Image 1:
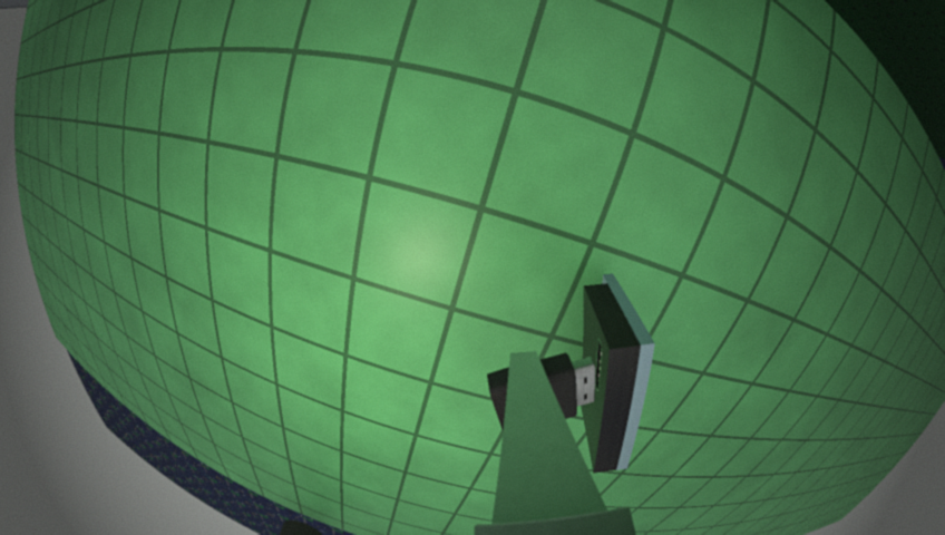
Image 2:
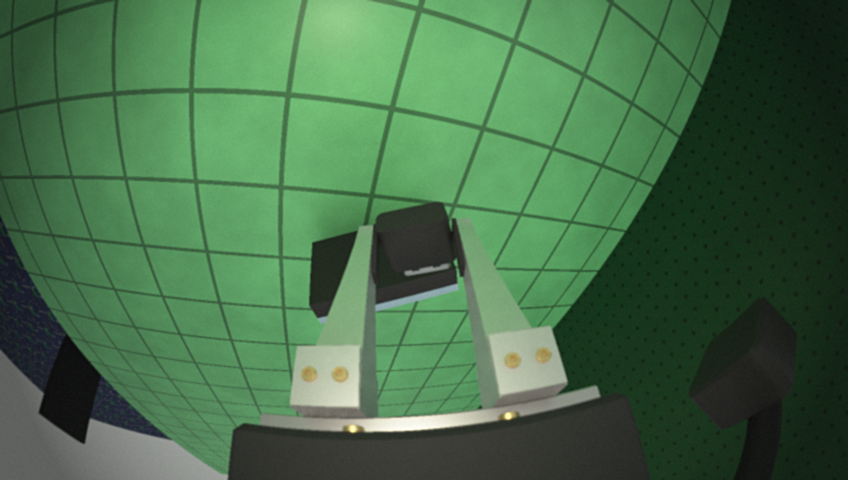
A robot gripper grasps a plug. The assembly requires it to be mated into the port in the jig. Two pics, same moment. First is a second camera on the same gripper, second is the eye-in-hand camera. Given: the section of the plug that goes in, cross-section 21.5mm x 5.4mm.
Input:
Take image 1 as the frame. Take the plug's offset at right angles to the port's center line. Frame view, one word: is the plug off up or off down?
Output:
down

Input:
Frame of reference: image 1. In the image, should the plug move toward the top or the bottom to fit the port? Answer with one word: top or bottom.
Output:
top

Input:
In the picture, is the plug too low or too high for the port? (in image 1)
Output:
It's too low in the picture.

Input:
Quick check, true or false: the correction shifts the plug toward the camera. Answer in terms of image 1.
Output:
False

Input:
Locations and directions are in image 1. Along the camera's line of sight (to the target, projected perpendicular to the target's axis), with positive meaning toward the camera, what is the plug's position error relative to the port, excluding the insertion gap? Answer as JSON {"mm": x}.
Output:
{"mm": 11.9}

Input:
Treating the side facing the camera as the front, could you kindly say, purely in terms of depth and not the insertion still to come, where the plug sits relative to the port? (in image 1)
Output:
In front of it

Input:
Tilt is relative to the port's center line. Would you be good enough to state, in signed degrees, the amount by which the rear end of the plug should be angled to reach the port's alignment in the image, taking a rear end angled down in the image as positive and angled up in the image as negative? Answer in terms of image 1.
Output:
-9.8°

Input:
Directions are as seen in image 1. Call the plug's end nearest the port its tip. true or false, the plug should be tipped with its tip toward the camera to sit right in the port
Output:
true
